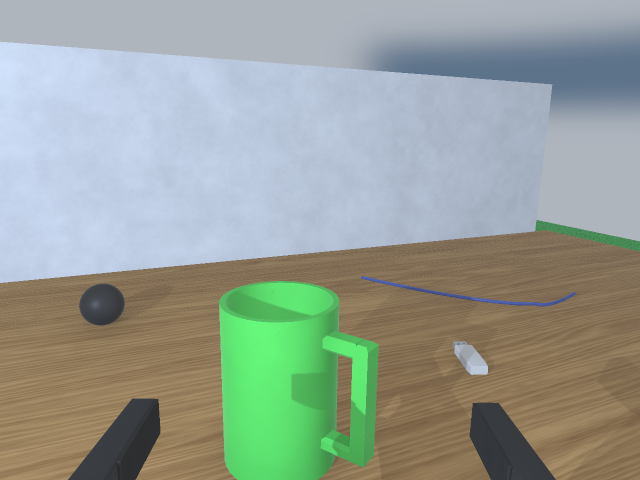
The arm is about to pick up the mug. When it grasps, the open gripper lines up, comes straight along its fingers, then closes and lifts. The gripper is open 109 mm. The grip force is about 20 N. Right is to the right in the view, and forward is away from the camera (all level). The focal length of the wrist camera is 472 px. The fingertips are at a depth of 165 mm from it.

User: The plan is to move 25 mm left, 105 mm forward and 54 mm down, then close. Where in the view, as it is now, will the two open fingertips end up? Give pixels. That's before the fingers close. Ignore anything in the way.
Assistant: [182, 392] and [365, 395]

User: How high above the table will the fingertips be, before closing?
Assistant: 46 mm

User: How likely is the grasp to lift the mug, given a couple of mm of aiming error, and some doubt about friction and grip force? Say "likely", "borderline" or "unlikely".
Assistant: unlikely

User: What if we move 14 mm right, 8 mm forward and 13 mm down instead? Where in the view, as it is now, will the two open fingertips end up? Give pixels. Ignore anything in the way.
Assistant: [206, 435] and [498, 439]

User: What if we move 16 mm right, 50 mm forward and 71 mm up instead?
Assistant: [227, 195] and [486, 199]
